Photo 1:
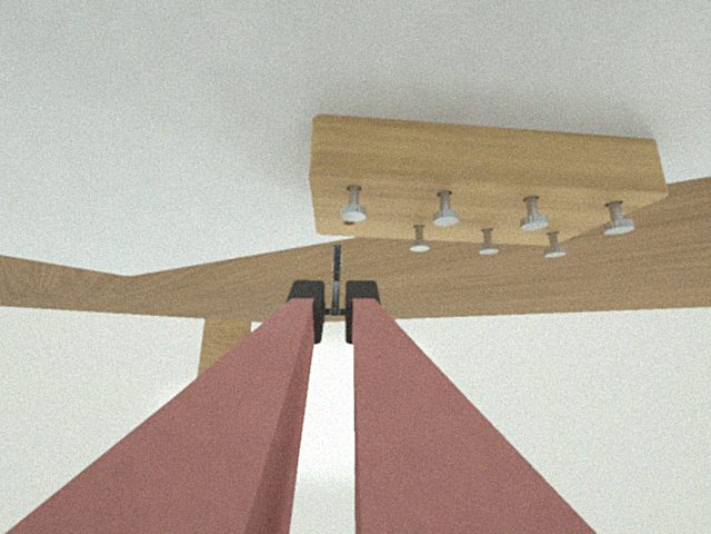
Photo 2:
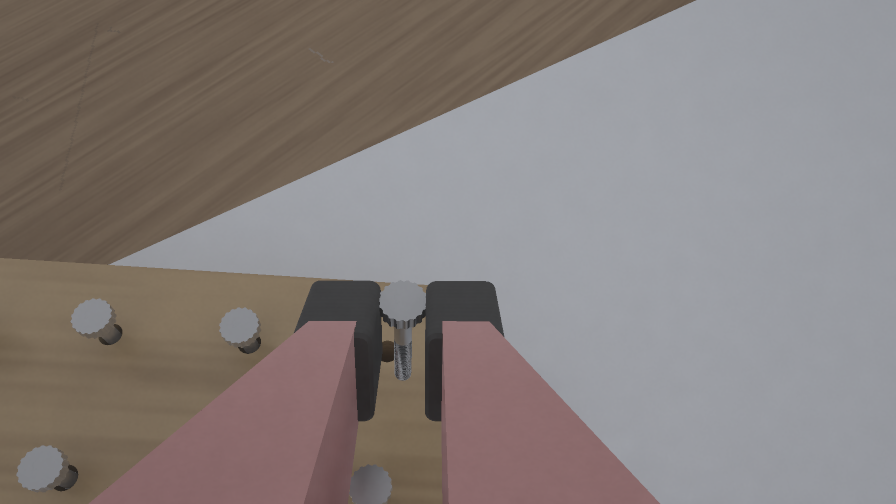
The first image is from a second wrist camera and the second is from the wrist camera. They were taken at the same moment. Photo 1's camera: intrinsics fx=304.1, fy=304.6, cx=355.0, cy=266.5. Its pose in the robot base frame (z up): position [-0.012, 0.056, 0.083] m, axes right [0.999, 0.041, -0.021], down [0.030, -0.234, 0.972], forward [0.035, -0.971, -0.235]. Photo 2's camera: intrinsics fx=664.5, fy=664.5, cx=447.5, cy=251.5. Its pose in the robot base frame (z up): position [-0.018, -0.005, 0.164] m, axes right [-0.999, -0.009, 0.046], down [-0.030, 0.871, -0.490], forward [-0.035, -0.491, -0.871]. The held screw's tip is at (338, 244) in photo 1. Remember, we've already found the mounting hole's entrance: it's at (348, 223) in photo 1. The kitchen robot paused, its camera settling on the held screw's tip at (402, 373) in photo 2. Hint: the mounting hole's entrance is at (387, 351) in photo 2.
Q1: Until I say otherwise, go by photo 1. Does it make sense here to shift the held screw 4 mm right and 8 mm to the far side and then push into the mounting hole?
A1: Not yet. Tilt the held screw's rear end 7° to the near side, pivoting on its leading end. Then make that move, and push it straight in.
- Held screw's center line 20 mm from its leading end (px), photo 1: (335, 303)
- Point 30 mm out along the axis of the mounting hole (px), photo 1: (346, 302)
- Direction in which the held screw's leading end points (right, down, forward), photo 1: [0.03, -0.99, 0.11]
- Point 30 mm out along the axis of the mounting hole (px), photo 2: (380, 282)
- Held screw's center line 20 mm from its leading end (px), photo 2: (403, 314)
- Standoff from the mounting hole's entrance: 11 mm
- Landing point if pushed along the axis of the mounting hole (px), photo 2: (403, 393)
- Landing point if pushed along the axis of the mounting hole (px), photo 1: (339, 213)

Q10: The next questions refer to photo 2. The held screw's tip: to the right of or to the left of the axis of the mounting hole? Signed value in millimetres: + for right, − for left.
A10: 3

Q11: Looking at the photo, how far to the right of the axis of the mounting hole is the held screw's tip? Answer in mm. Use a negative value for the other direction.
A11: 3
